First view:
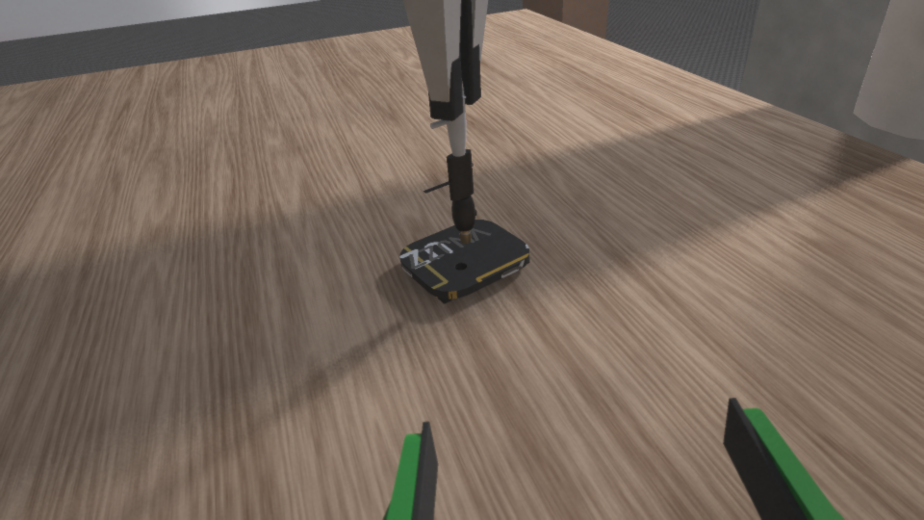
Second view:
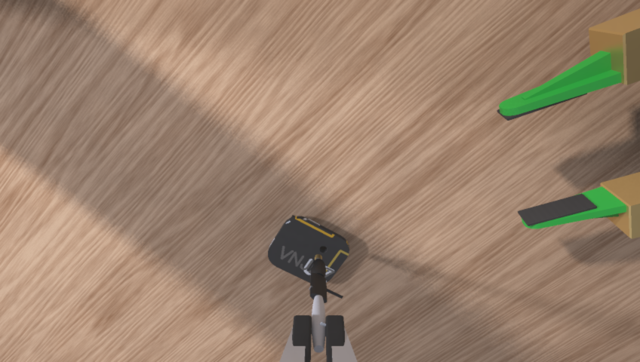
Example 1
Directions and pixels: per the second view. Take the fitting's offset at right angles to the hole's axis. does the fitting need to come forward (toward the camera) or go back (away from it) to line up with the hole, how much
back, 1.3 mm
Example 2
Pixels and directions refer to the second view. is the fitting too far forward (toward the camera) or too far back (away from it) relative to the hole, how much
too far forward, 1.3 mm
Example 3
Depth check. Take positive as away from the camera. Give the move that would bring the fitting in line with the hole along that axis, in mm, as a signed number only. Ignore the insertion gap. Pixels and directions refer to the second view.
+1.3
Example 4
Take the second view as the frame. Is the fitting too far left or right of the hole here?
left
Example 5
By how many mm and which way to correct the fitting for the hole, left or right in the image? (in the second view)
2.7 mm right
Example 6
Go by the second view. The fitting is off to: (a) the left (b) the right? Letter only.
a
